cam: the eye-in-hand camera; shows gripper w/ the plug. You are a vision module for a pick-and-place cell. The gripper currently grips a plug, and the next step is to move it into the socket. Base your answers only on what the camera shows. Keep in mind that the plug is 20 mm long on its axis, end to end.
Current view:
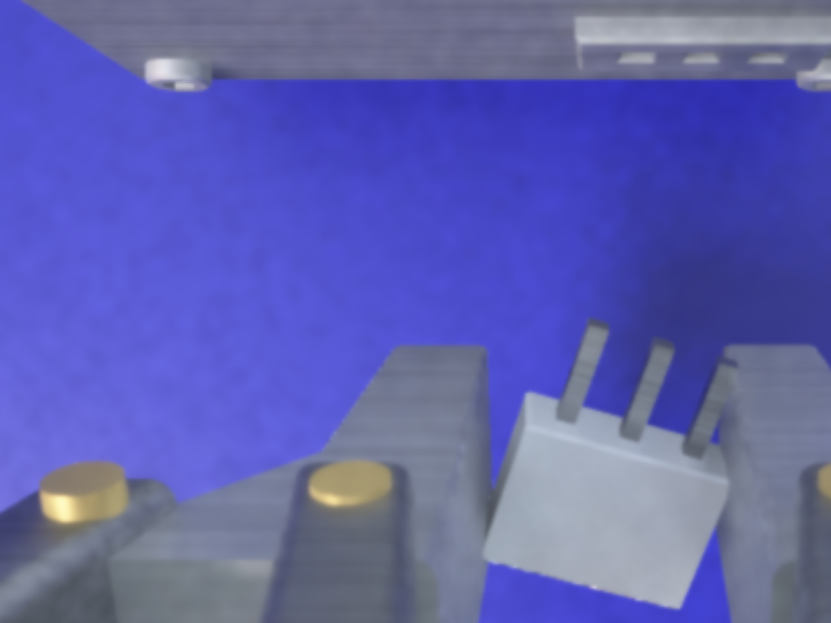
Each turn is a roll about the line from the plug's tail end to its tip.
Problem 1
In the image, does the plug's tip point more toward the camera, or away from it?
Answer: Toward
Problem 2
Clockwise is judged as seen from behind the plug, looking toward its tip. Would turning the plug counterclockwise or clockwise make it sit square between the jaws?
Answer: Counterclockwise
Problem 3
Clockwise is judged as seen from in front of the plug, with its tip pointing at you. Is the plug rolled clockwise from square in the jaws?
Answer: No
